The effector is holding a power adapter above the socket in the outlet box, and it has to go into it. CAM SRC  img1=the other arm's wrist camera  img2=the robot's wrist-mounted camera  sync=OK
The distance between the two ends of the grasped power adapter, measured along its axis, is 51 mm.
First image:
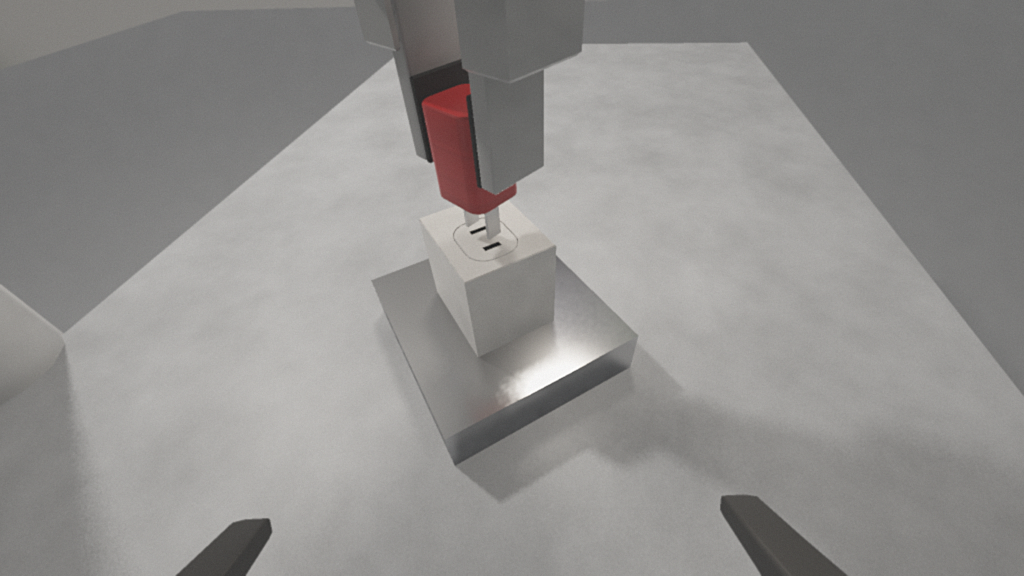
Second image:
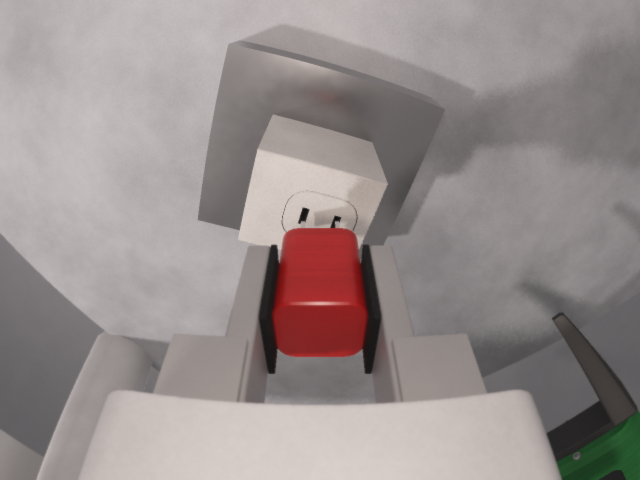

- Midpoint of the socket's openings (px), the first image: (485, 238)
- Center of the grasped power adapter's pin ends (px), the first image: (483, 230)
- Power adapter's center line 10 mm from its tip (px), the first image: (480, 209)
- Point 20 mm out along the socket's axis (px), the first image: (479, 196)
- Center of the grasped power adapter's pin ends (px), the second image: (319, 227)
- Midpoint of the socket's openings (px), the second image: (319, 220)
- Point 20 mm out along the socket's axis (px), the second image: (319, 251)
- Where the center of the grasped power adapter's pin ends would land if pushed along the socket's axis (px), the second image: (319, 221)
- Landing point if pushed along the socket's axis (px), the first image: (484, 238)

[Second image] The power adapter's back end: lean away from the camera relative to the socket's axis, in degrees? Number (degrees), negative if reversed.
0

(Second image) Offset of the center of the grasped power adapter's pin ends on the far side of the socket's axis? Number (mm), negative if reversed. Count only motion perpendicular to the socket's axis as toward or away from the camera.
+0.5

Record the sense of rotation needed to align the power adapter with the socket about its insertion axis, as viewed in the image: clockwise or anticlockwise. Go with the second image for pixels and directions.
clockwise
